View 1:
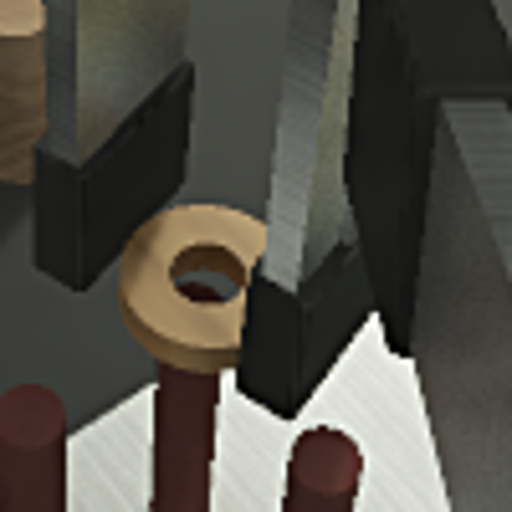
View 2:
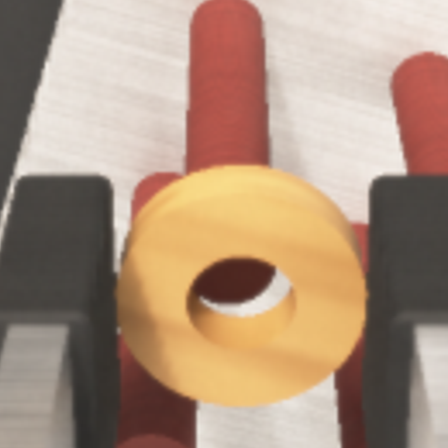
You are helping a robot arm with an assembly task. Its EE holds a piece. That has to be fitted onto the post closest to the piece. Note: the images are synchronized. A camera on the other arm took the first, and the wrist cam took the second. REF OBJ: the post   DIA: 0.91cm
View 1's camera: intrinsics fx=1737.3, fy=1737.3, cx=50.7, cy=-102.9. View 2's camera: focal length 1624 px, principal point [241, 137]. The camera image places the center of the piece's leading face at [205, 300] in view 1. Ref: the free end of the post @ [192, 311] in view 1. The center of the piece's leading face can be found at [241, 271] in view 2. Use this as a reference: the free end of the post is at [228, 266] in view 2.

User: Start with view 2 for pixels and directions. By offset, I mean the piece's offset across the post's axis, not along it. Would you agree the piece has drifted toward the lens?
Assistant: Yes
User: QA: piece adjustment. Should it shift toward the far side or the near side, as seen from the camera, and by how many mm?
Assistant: Far side, 1.0 mm
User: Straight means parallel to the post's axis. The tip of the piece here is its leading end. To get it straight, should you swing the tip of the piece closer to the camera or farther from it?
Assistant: closer
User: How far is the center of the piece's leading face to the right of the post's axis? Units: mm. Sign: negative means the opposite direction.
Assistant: 1.2
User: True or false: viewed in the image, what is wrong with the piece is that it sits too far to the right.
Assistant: True
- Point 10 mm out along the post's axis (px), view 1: [196, 266]
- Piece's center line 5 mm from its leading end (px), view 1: [207, 276]
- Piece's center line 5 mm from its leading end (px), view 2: [241, 300]
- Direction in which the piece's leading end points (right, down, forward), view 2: [0.00, -0.45, 0.89]
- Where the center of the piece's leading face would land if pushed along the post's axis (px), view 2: [240, 257]
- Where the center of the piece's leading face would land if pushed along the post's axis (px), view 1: [204, 310]
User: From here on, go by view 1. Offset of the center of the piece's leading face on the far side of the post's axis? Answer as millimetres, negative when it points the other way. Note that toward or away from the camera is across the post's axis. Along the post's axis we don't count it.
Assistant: 0.3
